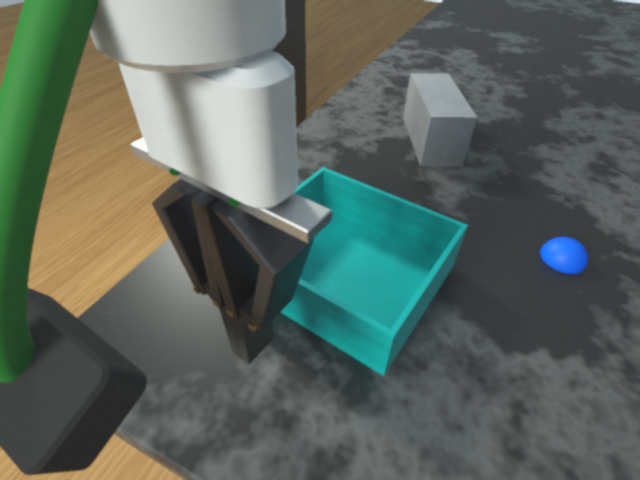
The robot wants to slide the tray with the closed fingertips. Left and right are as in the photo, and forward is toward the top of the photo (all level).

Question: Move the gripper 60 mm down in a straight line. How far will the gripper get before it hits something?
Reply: About 36 mm
